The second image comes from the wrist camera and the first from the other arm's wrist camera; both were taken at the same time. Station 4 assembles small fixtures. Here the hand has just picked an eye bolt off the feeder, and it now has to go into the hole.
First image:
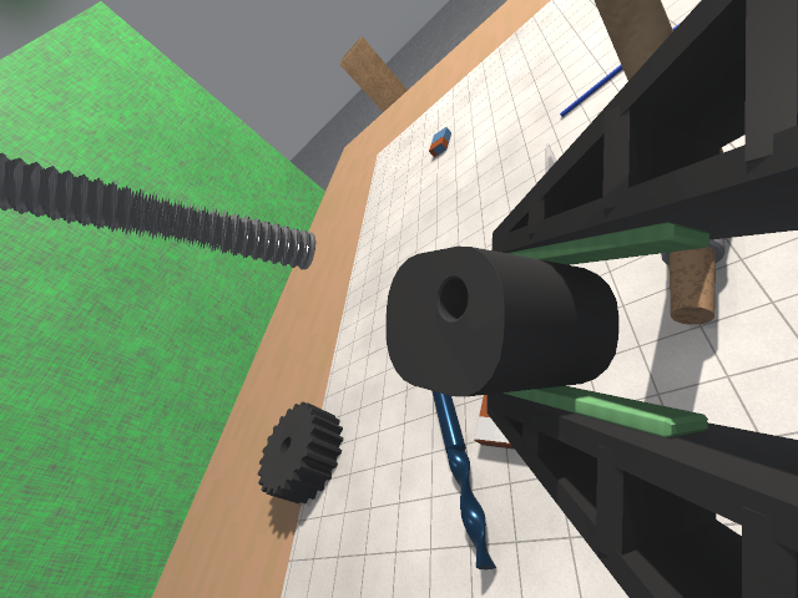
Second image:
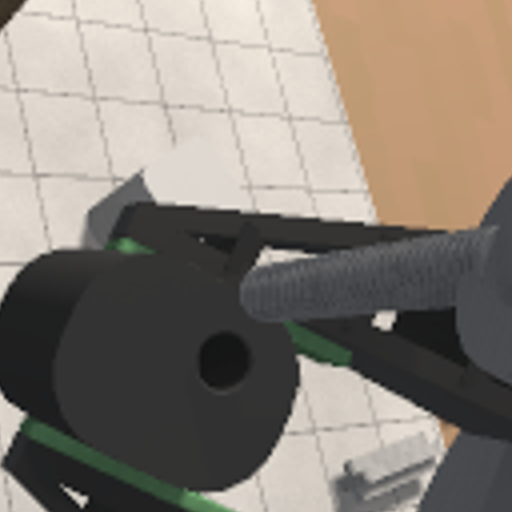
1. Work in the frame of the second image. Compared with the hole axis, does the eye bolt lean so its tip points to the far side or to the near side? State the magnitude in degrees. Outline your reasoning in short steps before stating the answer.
If it were straight, the eye bolt would be seen about 27° from end-on
It's seen about 26° from end-on
Its rear end leans 27 - 26 = 1° to the near side, so its tip points to the far side
=> 1° to the far side
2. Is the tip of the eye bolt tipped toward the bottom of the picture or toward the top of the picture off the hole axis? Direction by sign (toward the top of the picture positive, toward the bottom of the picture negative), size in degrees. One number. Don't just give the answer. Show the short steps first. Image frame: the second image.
Tip at (264, 293)
30 mm back along its center line: (471, 267)
If it were straight, that would be at (473, 319)
The difference has a component of 51.0 px toward the top of the picture
At about 15.81 px/mm, that's 51.0 / 15.81 = 3.2 mm
Its rear end leans asin(3.2 / 30) = 6° that way, so its tip points toward the bottom of the picture
=> -6
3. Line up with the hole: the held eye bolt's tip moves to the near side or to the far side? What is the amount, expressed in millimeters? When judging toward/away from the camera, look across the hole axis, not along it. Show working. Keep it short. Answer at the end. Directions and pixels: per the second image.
The second image: tip at (264, 293), hole at (224, 362)
The first image: tip at (309, 251), hole at (451, 298)
Let g be the gap along the axis, d the offset away from the second image's camera, and s the offset downward in the second image
s ≈ -6.8 mm
In the second image it looks 1.9 mm out along the axis: 0.43 g + 0.9 d + 0.06 s = 1.9
In the first image it looks 18.2 mm out along the axis: 0.75 g - 0.63 d - 0.22 s = 18.2
Solving: g = 17.4 mm, d = -5.8 mm
=> 5.8 mm to the far side
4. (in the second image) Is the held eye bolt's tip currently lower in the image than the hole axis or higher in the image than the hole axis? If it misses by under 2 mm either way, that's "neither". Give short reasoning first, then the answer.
Tip at (264, 293), hole at (224, 362)
Gap along the axis ≈ 17.5 mm
Pushed straight in, it lands at (185, 284)
Its miss has a component of 69.8 px toward the top of the picture
Scale that way ≈ 10.23 px/mm
Offset = 69.8 / 10.23 = 6.8 mm
=> Higher
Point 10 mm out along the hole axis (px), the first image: (389, 293)
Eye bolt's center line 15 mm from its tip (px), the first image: (172, 220)
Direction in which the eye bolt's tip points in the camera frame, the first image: [0.84, 0.15, 0.52]
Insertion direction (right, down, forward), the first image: [0.82, 0.05, 0.57]
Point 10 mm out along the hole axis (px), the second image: (269, 374)
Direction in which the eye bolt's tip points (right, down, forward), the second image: [-0.40, 0.11, 0.91]
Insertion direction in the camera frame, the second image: [-0.41, 0.00, 0.91]
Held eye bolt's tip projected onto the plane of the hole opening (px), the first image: (420, 266)
